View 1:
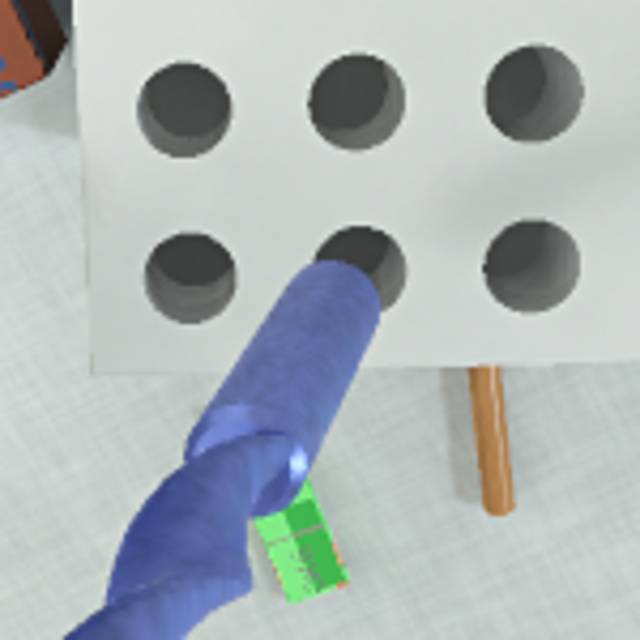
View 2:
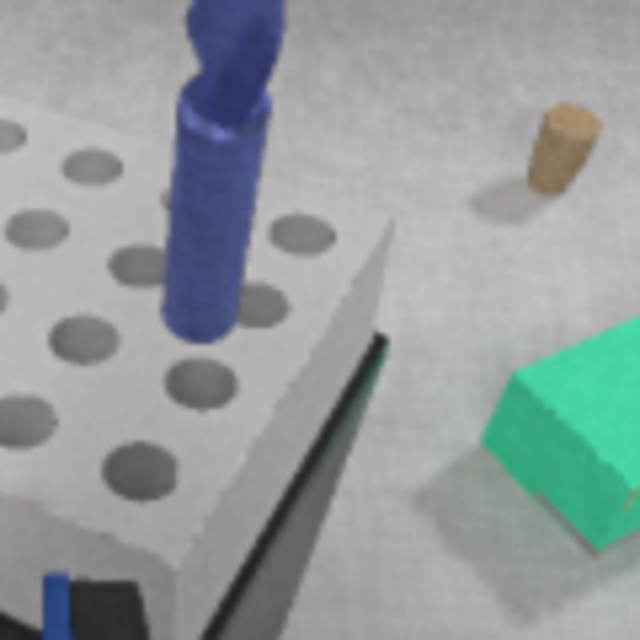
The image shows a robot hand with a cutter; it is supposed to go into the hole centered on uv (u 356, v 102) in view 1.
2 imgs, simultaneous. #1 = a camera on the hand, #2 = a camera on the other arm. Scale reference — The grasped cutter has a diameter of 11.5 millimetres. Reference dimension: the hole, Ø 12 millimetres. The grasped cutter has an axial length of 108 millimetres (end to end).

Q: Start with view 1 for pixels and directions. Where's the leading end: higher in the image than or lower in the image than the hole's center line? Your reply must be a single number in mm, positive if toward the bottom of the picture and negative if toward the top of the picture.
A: 22.1
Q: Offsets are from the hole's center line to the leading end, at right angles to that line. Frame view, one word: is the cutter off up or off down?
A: down
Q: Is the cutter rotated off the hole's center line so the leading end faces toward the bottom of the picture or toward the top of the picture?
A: Up
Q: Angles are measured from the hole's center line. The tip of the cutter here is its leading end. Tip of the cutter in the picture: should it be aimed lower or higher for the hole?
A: lower
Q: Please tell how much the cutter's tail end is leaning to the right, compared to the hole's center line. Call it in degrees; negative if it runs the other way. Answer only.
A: -12.5
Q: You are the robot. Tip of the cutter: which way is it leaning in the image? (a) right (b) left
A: a
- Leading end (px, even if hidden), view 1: (332, 305)
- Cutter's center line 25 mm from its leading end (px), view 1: (291, 378)
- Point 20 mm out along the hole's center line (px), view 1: (368, 116)
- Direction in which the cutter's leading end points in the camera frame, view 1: [0.32, -0.35, 0.88]
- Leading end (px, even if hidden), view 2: (198, 315)
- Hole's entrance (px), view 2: (83, 339)
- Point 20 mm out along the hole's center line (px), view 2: (84, 246)
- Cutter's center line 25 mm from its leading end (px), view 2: (211, 214)
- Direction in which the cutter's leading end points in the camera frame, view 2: [0.05, 0.55, 0.83]
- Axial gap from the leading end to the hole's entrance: 18.2 mm
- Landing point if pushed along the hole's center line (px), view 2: (192, 401)
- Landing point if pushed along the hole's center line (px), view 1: (325, 278)
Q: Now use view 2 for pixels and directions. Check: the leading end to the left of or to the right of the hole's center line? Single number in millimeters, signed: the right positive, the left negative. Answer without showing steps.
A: 18.0
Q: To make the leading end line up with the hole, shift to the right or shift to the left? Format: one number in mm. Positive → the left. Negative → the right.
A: 18.0
